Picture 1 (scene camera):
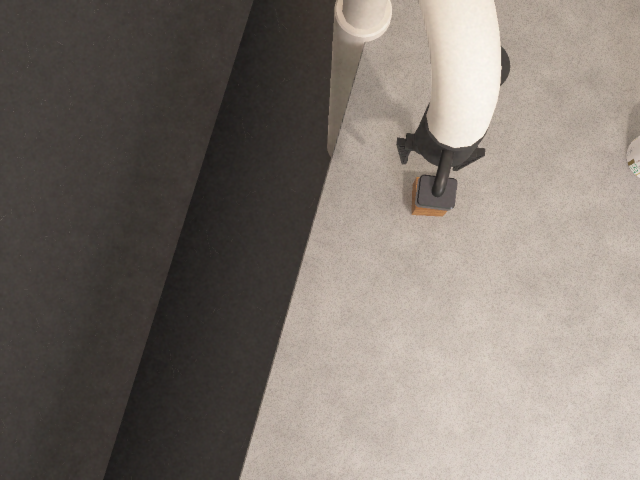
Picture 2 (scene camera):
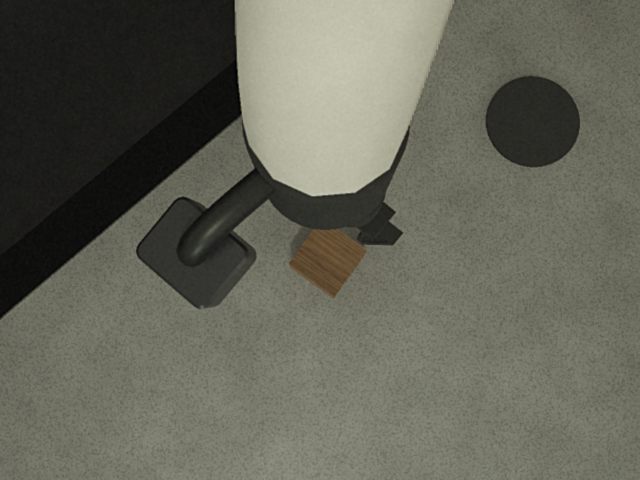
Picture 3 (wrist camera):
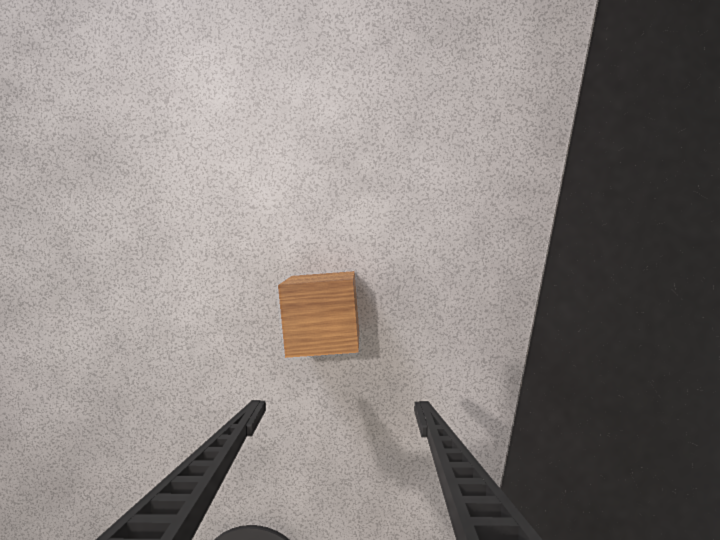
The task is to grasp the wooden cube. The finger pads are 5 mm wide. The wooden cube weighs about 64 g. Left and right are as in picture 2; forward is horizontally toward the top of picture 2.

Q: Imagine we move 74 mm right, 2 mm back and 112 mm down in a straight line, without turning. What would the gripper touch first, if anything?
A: Nothing
